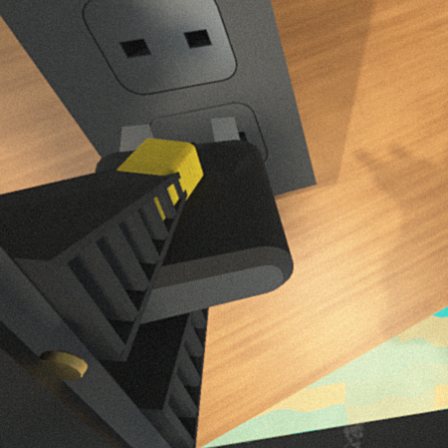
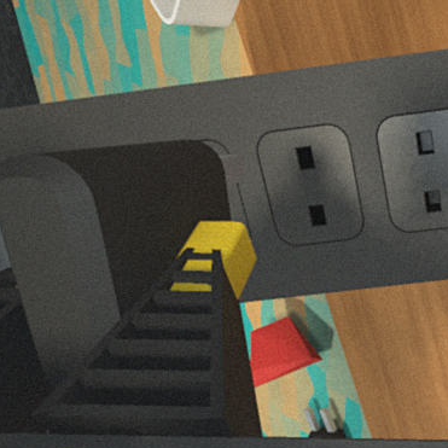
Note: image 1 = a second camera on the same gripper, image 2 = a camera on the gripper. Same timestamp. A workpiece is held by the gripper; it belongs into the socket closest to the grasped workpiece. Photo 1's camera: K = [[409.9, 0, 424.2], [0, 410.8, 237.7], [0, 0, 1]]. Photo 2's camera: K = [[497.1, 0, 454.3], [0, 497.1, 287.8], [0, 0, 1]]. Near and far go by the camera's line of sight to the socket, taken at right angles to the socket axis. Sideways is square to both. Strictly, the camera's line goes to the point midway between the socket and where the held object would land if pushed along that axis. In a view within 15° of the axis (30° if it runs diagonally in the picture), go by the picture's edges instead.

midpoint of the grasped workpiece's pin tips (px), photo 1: (182, 126)
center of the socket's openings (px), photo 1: (167, 43)
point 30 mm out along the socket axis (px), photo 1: (169, 77)
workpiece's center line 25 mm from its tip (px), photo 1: (186, 177)
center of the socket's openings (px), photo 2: (311, 187)
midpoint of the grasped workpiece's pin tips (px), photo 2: (240, 210)
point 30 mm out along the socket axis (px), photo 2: (286, 200)
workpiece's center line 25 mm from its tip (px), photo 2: (192, 231)
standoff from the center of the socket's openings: 63.9 mm
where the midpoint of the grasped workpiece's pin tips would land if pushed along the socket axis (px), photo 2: (309, 179)
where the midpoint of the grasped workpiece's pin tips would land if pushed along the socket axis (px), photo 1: (175, 42)
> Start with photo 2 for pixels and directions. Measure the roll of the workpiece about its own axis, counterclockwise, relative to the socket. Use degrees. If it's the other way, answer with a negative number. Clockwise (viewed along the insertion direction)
-8
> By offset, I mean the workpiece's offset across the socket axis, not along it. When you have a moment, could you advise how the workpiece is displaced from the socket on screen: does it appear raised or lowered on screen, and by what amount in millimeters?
Raised, 2.7 mm
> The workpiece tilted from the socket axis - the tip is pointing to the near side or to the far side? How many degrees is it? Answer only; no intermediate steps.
0°
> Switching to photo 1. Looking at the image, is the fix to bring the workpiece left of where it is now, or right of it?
The fix is to bring it left.
